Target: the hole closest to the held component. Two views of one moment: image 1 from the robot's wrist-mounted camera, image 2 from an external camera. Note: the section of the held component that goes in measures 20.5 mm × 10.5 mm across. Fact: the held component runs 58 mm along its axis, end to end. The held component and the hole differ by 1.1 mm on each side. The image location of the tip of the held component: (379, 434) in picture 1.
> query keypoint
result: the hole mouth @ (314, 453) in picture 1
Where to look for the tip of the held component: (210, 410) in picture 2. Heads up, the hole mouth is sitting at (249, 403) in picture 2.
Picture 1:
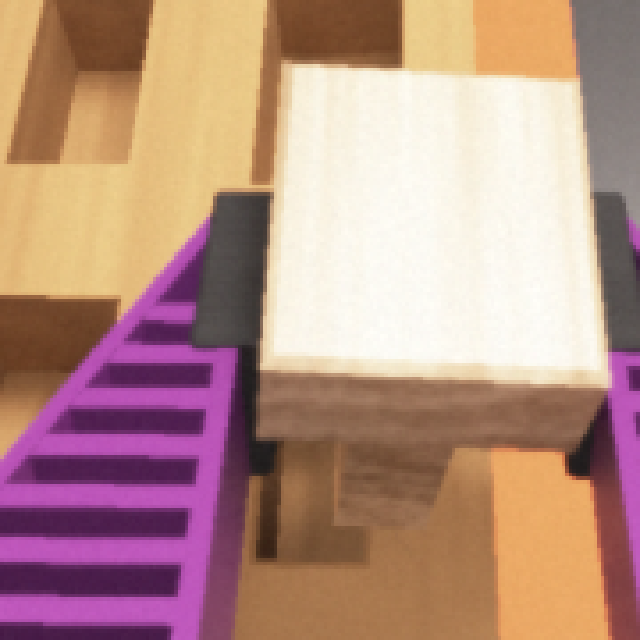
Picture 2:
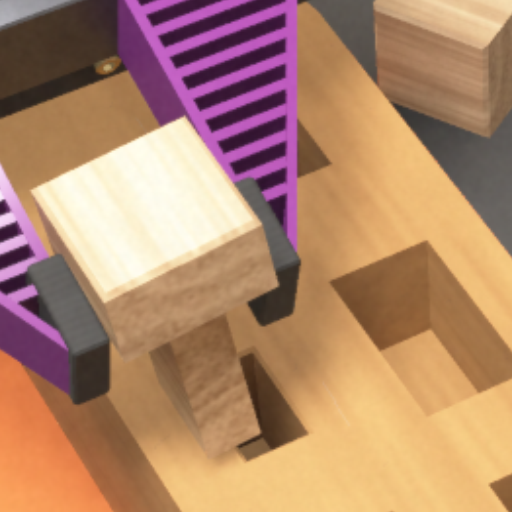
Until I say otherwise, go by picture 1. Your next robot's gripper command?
Swing the held component's top 6° left, pivoting on its leading end. Move the held component 8.1 mm left. Then guide it straight in.
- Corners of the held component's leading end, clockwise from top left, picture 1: (344, 350), (417, 354), (418, 524), (339, 520)
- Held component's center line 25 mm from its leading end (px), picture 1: (399, 352)
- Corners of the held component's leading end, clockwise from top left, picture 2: (164, 386), (209, 364), (256, 434), (211, 457)
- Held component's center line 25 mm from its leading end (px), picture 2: (183, 326)
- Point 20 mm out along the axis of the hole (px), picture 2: (240, 332)
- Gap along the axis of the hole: 4.1 mm
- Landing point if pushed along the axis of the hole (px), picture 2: (212, 424)
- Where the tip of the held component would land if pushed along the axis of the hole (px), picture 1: (380, 445)
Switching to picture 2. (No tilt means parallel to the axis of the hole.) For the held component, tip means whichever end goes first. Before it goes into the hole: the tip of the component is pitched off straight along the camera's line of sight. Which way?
Away from the lens
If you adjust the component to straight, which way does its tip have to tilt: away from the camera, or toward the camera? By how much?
Toward the camera, 2 degrees
